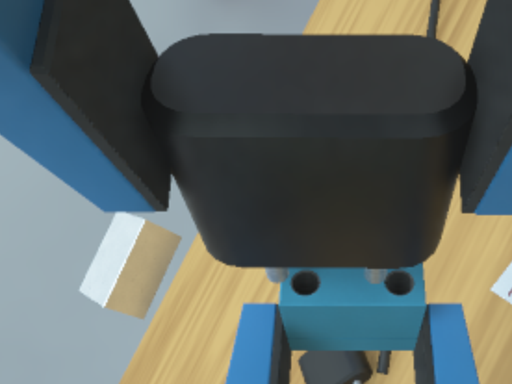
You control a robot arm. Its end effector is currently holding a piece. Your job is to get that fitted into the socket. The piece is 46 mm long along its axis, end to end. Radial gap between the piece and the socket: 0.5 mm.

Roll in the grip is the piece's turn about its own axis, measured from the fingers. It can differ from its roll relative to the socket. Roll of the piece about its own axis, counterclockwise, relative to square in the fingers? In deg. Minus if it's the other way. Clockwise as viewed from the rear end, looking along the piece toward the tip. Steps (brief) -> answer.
Across its tip, its midline runs from [267, 274] to [385, 275]
Square in the fingers, that would run from [267, 274] to [385, 275]
So it's rolled about 0°
=> 0

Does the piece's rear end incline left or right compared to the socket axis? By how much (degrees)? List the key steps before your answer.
Tip at [326, 275]
30 mm back along its center line: [317, 168]
If it were straight, that would be at [317, 168]
The difference has a component of 0.1 px right
At about 6.97 px/mm, that's 0.1 / 6.97 = 0.0 mm
Its rear end leans asin(0.0 / 30) = 0° that way
=> 0 degrees

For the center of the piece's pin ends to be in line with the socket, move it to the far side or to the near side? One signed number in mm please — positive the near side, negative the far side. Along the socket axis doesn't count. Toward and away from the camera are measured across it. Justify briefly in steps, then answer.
Tip at [326, 275], socket at [352, 282]
Gap along the axis ≈ 3.6 mm
Pushed straight in, it lands at [327, 284]
Its miss has a component of 0.5 px to the near side
Scale that way ≈ 4.29 px/mm
Offset = 0.5 / 4.29 = 0.1 mm
=> -0.1

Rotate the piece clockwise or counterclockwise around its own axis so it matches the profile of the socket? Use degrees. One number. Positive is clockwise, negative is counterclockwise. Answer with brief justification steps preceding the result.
Across its tip, its midline runs from [267, 274] to [385, 275]
Matched to the socket, that would run from [267, 275] to [385, 275]
So it's rolled about 0°
=> 0

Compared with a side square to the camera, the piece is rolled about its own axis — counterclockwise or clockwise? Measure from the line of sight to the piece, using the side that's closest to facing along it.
clockwise
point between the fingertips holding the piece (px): [316, 154]
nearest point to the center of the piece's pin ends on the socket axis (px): [352, 273]
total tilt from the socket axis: 0 degrees
